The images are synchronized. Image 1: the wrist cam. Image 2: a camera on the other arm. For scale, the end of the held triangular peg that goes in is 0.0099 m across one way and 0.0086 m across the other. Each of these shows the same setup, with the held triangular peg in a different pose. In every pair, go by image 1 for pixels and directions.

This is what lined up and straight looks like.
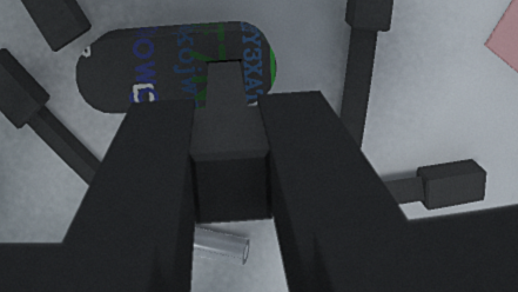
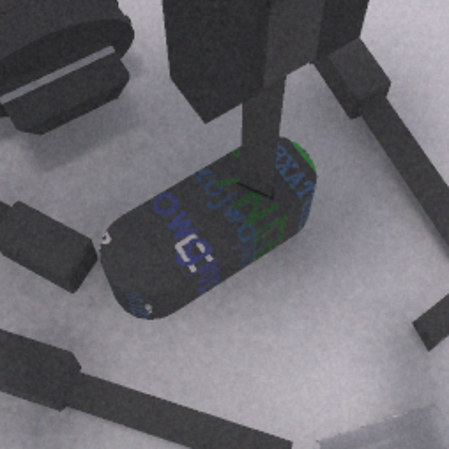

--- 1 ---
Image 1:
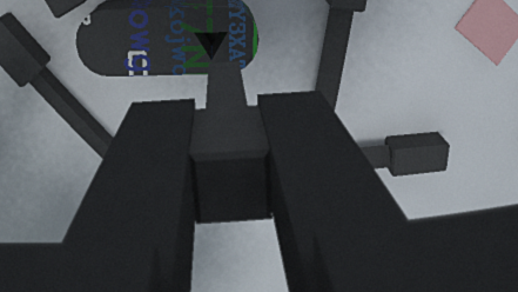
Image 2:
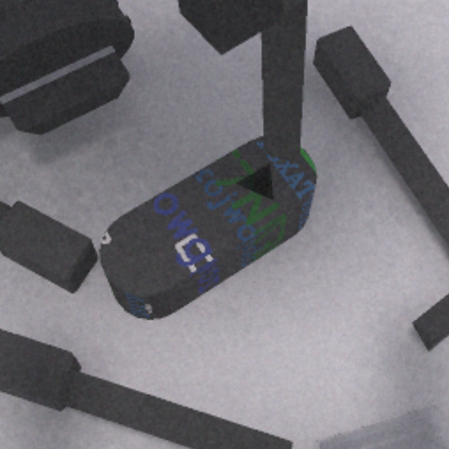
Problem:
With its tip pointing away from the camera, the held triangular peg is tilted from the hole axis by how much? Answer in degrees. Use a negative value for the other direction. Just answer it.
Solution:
5.2

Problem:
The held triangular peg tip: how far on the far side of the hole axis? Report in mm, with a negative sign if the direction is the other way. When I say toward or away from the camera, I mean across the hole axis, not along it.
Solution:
4.3

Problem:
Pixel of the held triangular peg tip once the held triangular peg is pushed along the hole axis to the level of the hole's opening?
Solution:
(223, 52)

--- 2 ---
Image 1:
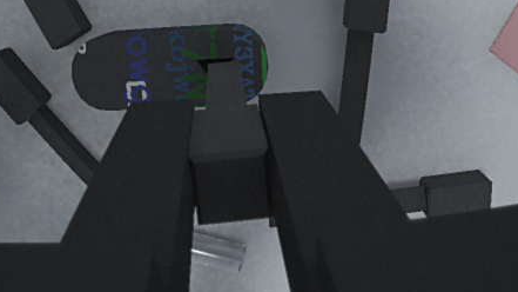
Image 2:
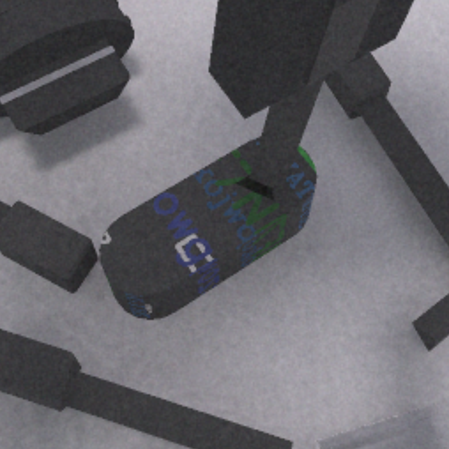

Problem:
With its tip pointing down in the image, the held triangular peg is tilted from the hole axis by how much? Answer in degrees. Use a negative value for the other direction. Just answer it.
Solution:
-3.4

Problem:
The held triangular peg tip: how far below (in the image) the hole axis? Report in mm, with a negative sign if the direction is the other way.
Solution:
0.4

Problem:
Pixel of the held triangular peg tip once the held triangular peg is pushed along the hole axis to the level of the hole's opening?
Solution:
(224, 70)
